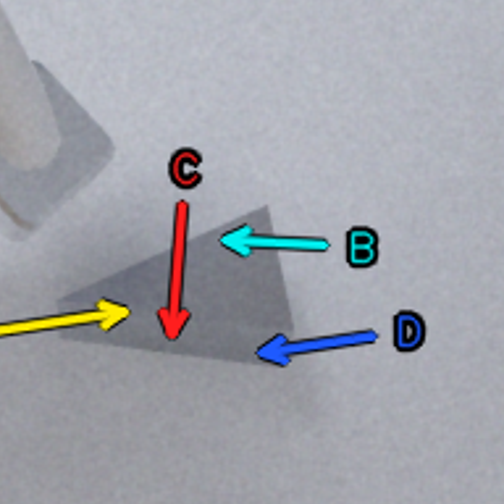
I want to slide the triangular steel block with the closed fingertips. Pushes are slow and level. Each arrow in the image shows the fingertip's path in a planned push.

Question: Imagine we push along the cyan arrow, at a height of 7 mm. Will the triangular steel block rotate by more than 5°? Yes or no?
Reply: Yes
